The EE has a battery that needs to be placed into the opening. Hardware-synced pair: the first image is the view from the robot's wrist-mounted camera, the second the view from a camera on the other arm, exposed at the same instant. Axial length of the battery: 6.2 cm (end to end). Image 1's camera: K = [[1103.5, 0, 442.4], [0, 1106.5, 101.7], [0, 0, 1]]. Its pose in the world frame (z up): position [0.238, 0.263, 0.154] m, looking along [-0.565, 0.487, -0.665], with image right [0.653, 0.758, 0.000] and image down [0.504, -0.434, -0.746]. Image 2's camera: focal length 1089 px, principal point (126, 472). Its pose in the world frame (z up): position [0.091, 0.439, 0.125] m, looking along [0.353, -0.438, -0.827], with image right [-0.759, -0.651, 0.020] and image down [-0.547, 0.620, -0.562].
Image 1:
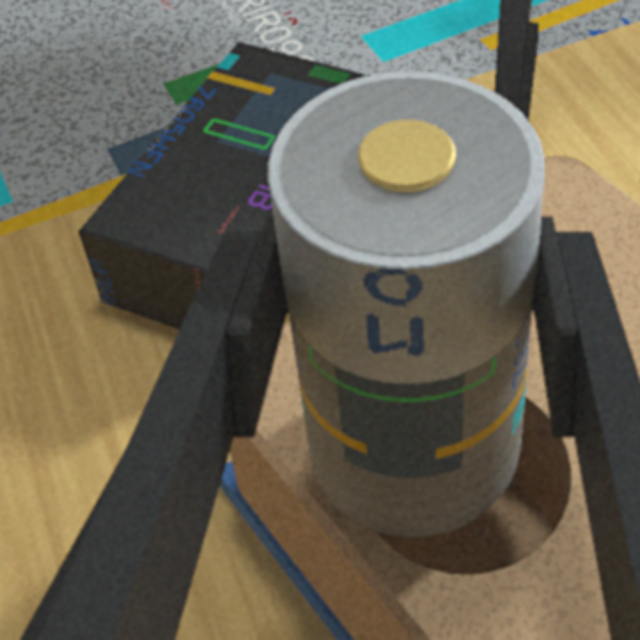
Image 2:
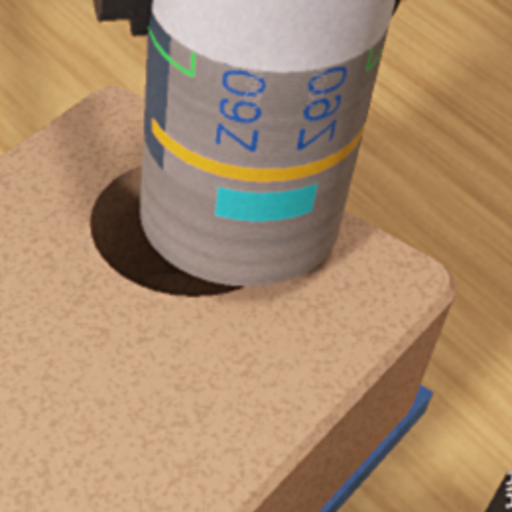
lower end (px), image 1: (414, 436)
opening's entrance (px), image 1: (464, 469)
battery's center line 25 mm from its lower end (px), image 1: (412, 340)
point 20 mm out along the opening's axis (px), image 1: (466, 396)
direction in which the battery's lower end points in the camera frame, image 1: [0.00, 0.74, 0.67]
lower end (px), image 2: (239, 215)
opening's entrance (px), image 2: (188, 224)
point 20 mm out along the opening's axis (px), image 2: (197, 126)
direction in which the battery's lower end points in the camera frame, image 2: [-0.02, 0.56, 0.83]
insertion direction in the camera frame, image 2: [-0.02, 0.56, 0.83]
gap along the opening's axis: 4.1 mm
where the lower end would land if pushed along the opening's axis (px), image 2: (237, 233)
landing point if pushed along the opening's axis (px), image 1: (415, 450)
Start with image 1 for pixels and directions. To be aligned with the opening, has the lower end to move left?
no
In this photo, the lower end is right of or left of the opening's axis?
left
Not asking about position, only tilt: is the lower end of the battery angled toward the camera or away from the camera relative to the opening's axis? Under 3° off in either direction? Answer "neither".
neither
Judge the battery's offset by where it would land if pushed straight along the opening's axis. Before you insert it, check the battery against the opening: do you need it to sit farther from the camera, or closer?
Closer
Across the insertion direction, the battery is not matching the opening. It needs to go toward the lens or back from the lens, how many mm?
Toward the lens, 3.3 mm.
